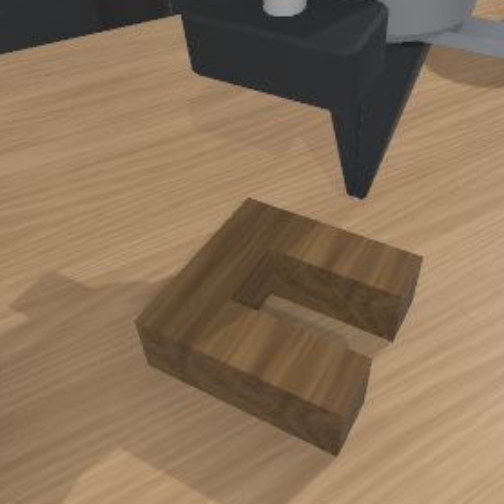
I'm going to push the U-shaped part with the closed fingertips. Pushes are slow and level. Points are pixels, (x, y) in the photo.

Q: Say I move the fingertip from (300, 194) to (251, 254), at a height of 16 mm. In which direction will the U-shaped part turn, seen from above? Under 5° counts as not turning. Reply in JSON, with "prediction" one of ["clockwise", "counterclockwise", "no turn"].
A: {"prediction": "counterclockwise"}
